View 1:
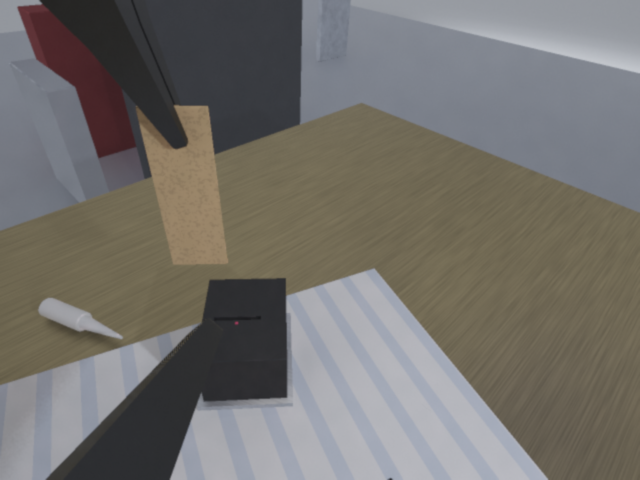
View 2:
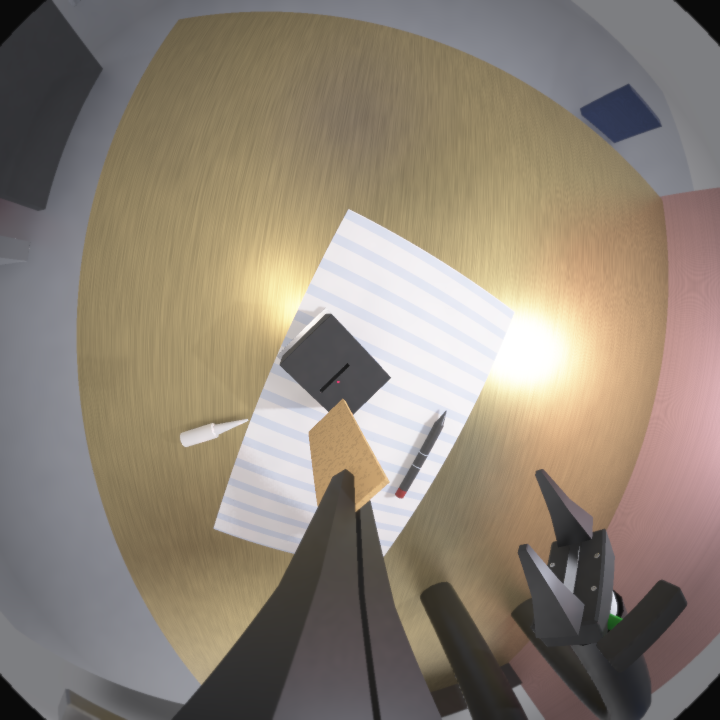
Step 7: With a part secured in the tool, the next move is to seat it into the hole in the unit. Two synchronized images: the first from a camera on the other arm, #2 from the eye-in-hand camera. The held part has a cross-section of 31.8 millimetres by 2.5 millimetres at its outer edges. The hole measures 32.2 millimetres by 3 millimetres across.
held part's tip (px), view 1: [200, 262]
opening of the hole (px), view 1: [237, 318]
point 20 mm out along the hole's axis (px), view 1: [234, 298]
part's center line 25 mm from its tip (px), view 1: [194, 230]
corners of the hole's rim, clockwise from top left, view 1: [213, 317], [260, 315], [260, 319], [213, 320]
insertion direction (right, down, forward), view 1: [-0.05, 0.77, 0.63]
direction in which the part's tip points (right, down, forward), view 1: [-0.05, 0.77, 0.63]
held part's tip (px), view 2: [326, 416]
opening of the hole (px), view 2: [334, 378]
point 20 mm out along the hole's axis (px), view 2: [337, 383]
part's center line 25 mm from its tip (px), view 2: [330, 431]
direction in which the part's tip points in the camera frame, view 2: [-0.20, -0.16, 0.97]
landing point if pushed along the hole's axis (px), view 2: [320, 393]
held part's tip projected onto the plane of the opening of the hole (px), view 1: [211, 320]

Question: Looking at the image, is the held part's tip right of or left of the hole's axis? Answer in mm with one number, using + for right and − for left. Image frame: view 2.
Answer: -15.6

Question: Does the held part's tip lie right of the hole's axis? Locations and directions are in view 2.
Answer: no

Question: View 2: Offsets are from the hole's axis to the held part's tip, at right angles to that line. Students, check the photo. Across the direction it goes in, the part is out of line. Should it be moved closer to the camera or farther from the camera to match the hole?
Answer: Closer

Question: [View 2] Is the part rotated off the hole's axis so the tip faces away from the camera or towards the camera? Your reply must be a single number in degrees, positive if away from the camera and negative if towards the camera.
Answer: 0

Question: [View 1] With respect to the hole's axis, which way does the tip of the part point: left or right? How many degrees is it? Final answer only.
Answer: 0°
